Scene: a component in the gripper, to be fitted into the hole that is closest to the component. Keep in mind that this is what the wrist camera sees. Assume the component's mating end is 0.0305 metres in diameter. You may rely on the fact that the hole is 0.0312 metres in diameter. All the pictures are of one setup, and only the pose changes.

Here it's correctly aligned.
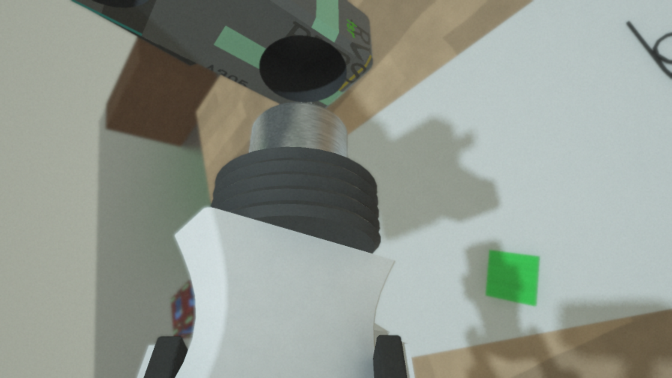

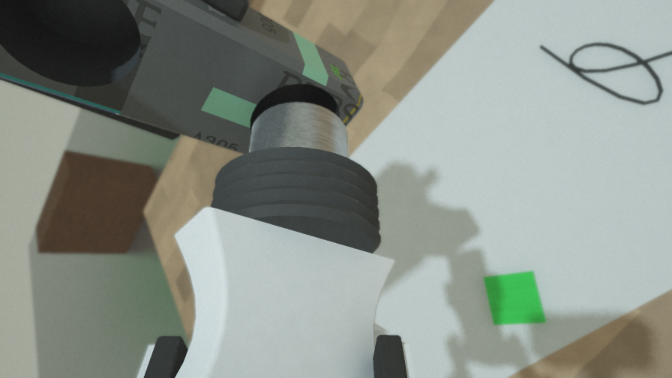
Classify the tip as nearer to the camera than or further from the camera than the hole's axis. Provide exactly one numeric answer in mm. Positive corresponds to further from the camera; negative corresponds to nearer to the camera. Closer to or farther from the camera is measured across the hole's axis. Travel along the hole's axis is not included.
-3.4
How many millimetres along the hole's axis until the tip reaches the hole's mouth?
9.3 mm

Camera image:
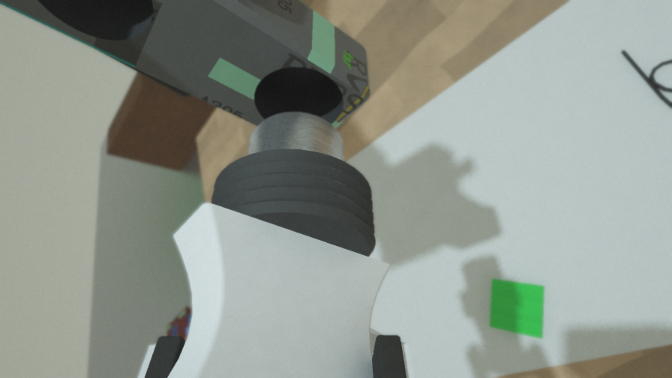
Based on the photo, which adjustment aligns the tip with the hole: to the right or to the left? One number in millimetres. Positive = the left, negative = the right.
0.2
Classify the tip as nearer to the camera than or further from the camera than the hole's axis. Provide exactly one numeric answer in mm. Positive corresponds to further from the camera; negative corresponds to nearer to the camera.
2.6
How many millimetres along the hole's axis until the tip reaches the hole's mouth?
16.2 mm

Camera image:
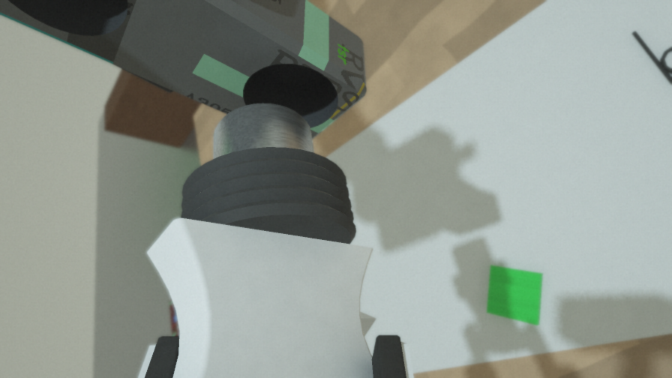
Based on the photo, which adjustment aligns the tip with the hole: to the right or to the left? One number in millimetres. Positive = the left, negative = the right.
-7.8
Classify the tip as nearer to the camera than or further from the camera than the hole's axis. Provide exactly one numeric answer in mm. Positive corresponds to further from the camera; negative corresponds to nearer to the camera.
4.2
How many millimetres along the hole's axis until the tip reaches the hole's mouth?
12.2 mm

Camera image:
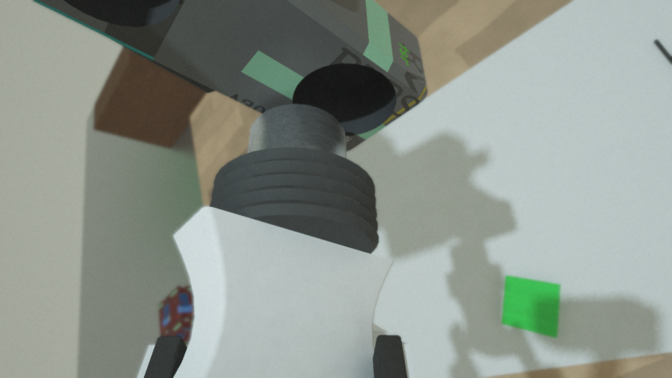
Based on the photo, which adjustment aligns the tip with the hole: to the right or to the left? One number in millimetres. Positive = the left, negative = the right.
-14.1
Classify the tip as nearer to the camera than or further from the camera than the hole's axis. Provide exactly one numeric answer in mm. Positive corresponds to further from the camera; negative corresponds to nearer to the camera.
12.4
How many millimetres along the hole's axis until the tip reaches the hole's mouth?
2.5 mm

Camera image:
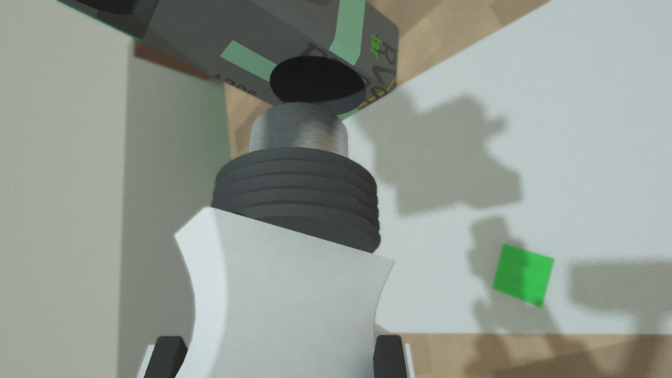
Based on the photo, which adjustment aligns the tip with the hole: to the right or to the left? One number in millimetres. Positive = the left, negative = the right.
-3.4
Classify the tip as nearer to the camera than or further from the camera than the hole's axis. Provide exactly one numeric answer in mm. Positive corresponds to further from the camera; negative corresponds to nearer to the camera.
5.5
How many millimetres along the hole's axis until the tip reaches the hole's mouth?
13.9 mm

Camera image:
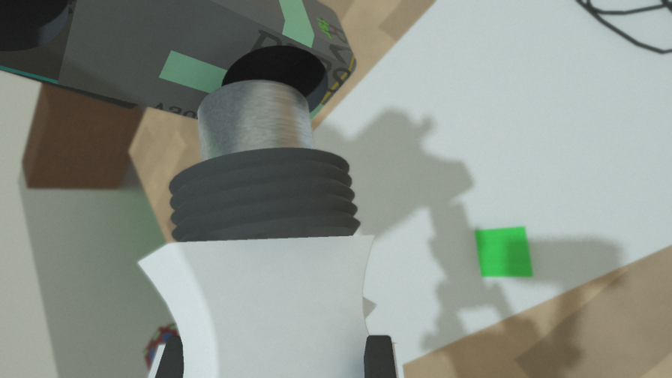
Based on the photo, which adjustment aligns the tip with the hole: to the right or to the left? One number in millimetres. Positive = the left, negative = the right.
-7.4
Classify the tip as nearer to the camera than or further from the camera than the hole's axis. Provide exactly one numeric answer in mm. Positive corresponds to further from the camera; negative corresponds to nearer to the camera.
0.3
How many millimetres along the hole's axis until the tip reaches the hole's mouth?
5.1 mm

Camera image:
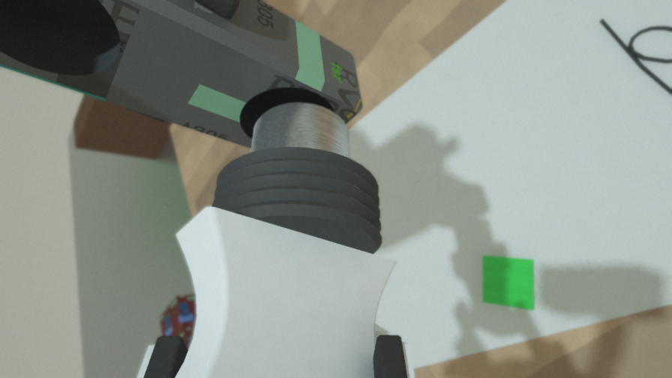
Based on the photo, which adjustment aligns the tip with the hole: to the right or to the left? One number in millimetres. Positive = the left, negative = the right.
4.2
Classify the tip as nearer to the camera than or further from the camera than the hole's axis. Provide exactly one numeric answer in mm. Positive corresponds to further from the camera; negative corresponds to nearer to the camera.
-0.5
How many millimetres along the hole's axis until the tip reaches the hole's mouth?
5.6 mm
